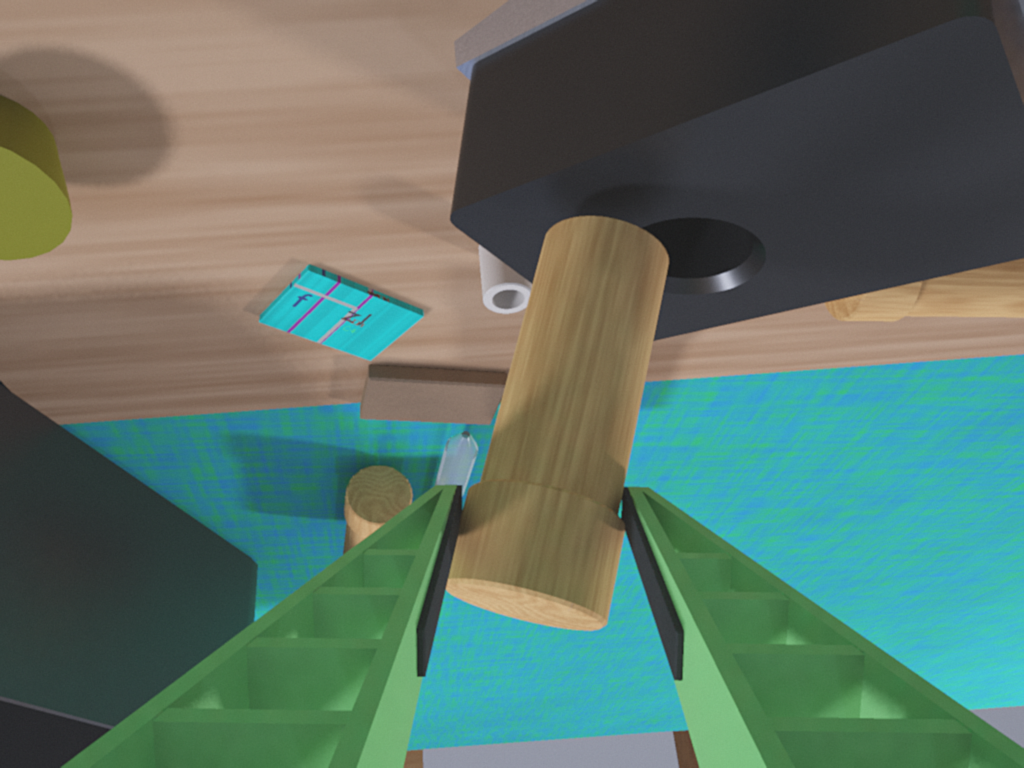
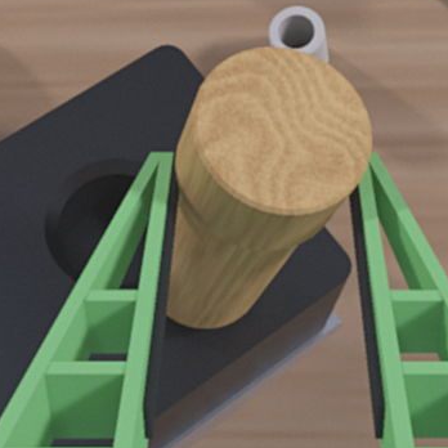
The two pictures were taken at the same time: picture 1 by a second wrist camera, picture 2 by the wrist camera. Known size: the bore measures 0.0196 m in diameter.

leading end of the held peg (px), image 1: (605, 254)
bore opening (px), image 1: (690, 258)
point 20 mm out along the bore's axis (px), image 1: (687, 371)
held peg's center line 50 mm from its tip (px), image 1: (529, 582)
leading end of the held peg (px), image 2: (203, 269)
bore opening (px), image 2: (117, 223)
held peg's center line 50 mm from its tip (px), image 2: (277, 138)
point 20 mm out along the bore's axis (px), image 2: (112, 174)
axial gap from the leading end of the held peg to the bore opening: 6.3 mm
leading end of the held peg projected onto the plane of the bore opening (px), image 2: (201, 282)
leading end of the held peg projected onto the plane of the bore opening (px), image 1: (608, 218)
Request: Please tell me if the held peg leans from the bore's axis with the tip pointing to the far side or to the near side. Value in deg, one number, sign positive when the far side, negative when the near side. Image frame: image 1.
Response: 1.4
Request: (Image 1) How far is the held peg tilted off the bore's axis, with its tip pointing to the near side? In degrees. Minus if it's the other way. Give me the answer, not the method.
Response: -1.4
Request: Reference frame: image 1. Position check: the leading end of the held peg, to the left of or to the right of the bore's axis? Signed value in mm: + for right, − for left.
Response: -13.0
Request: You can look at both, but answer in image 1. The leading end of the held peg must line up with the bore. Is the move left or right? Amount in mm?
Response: right, 13.0 mm
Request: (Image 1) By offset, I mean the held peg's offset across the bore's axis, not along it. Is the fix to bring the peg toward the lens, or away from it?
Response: Away from the lens, 11.2 mm.
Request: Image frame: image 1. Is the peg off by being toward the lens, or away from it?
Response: Toward the lens, 11.2 mm.
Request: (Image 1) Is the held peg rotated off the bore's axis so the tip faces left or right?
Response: right
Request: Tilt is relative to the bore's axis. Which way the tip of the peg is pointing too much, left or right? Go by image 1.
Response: It points too much to the right.
